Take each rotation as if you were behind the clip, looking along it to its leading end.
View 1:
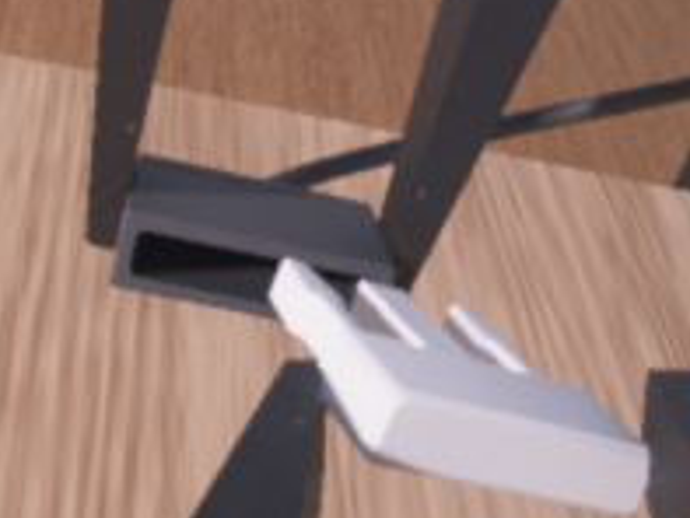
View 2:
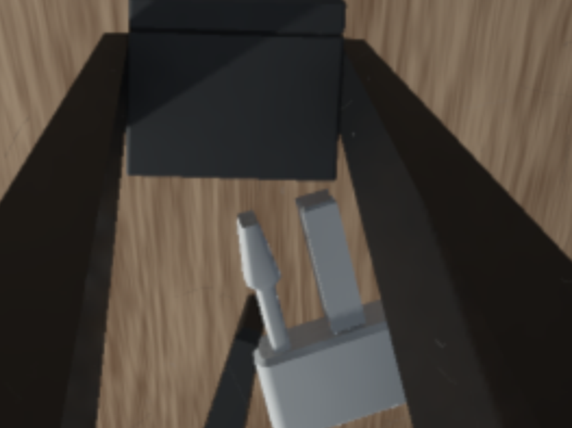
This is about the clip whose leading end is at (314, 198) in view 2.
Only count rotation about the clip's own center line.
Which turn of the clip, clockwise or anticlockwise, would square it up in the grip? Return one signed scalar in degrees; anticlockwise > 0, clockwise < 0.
23
